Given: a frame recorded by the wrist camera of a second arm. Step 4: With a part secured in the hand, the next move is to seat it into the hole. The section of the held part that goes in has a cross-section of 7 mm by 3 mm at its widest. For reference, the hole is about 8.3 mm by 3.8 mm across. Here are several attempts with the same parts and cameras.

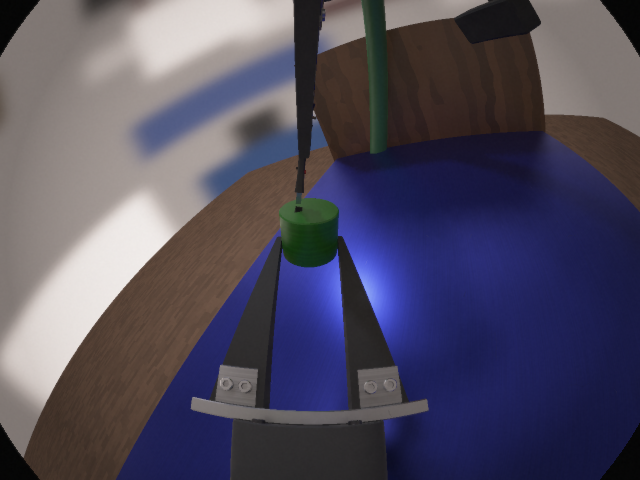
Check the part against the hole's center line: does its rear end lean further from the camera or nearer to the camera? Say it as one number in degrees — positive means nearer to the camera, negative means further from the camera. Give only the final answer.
-8

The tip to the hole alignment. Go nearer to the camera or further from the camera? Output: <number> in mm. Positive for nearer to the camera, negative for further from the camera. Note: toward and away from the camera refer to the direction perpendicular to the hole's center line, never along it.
2.8
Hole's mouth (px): (298, 209)
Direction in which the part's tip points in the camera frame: [-0.10, 0.91, 0.41]

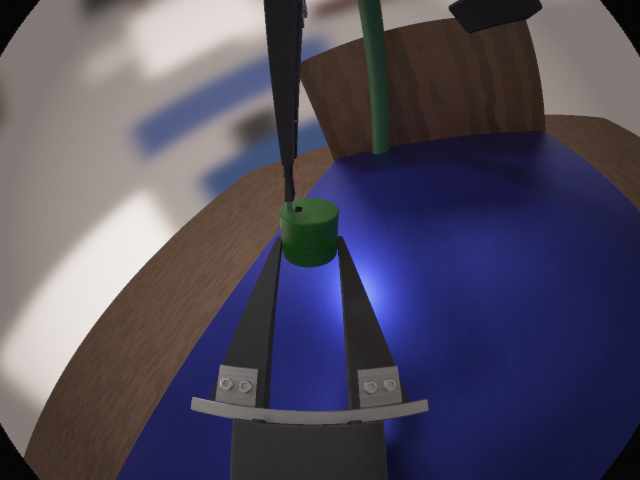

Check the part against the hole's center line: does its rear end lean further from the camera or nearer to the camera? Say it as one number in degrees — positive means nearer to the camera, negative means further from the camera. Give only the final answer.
0
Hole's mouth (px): (298, 209)
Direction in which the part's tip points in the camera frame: [0.00, 0.84, 0.55]

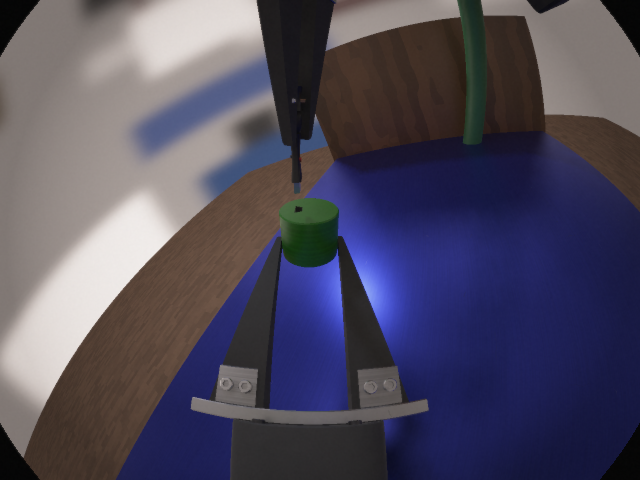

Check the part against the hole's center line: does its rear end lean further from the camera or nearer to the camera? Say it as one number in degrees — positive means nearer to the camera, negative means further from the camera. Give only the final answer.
0

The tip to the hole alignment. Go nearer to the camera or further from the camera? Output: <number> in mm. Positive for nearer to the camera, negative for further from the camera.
-0.2
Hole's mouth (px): (298, 209)
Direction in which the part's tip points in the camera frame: [0.00, 0.84, 0.55]

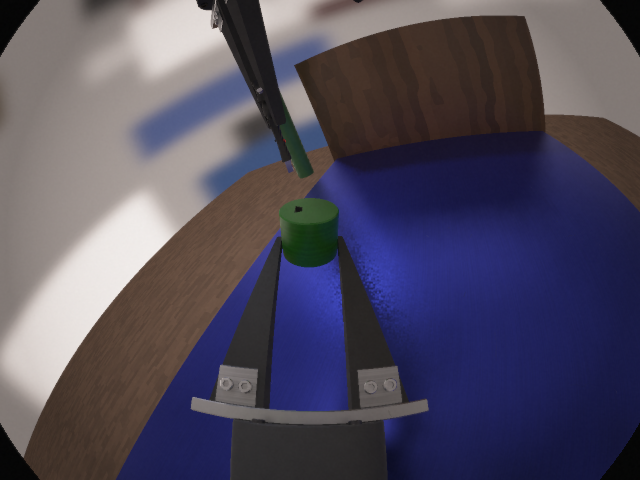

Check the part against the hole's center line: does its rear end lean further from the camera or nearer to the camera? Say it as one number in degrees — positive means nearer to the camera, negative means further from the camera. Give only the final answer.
-4

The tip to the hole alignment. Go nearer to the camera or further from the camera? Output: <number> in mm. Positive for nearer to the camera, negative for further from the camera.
11.8
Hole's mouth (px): (298, 209)
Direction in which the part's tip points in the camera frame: [0.29, 0.82, 0.49]

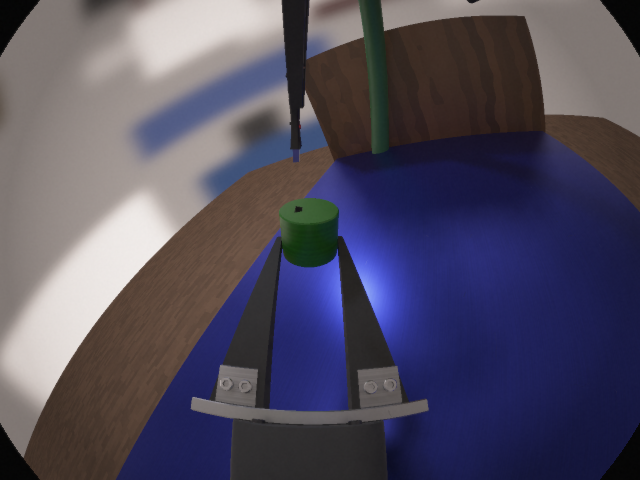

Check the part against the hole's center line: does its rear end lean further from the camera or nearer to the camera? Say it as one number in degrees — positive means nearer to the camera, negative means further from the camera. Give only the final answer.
0

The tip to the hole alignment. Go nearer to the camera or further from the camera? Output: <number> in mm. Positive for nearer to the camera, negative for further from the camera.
0.0
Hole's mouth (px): (298, 209)
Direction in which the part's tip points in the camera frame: [0.00, 0.84, 0.55]

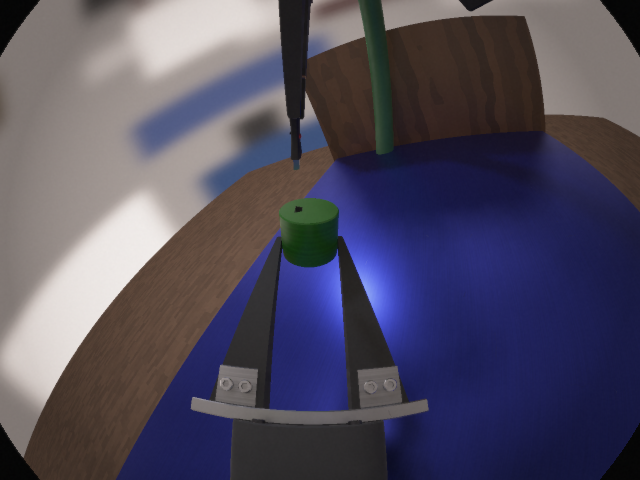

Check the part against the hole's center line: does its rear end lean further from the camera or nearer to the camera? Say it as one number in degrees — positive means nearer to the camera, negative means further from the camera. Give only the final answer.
9

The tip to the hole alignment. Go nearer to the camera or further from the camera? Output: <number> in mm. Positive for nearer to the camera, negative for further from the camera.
4.8
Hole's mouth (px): (298, 209)
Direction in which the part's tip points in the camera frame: [-0.01, 0.73, 0.68]

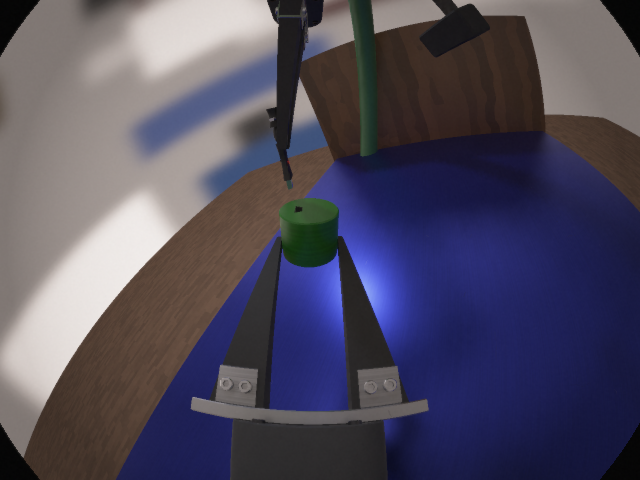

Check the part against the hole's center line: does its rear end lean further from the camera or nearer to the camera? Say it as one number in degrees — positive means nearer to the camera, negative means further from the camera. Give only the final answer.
-1

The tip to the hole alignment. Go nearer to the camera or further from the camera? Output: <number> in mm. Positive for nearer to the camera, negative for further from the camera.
32.5
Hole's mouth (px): (298, 209)
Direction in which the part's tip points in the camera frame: [0.16, 0.83, 0.54]

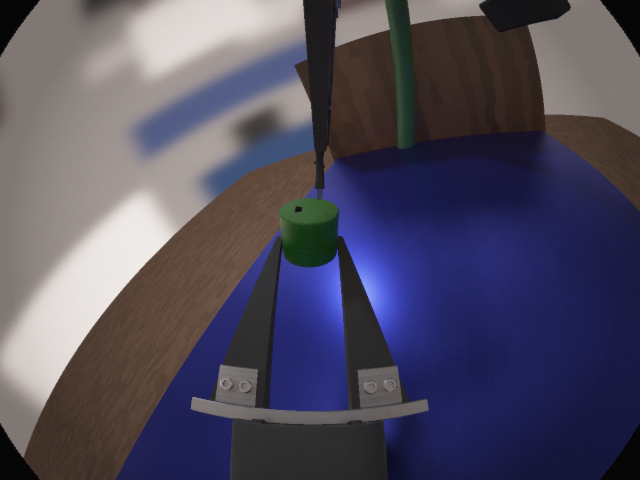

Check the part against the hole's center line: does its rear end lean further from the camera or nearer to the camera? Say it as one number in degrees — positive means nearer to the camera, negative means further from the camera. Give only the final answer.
-1

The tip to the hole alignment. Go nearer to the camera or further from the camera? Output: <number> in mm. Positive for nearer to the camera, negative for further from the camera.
-0.8
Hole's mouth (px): (298, 209)
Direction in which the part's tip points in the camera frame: [0.00, 0.84, 0.54]
